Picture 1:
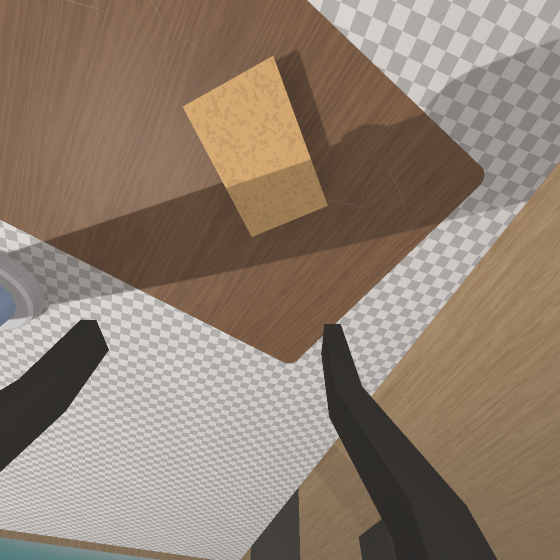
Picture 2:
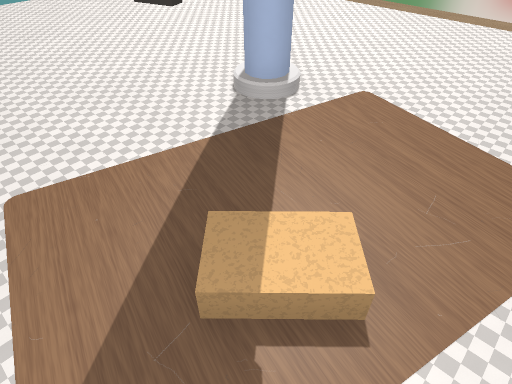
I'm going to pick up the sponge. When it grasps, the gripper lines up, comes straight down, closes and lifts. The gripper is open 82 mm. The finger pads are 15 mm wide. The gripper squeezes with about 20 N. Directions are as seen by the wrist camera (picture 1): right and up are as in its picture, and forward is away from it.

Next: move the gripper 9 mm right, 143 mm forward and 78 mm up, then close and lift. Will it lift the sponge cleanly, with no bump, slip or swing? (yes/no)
no

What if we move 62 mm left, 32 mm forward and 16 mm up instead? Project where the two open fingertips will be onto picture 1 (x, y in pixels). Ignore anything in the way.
(15, 289) and (184, 291)

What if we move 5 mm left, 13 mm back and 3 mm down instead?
(64, 351) and (314, 356)

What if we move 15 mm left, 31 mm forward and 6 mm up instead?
(110, 311) and (282, 314)

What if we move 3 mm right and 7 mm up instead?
(112, 318) and (331, 321)
